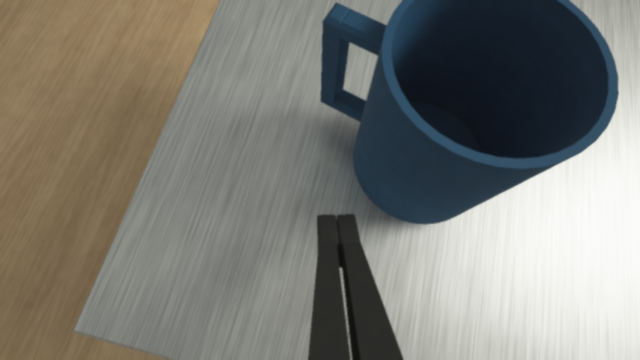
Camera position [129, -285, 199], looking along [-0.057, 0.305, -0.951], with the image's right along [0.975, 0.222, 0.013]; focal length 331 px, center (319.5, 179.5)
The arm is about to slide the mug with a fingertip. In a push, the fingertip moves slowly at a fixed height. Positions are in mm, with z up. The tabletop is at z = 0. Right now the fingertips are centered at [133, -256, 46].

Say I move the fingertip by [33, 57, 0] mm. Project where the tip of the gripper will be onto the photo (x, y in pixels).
[421, 132]

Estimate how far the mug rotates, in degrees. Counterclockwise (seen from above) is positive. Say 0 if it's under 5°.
0
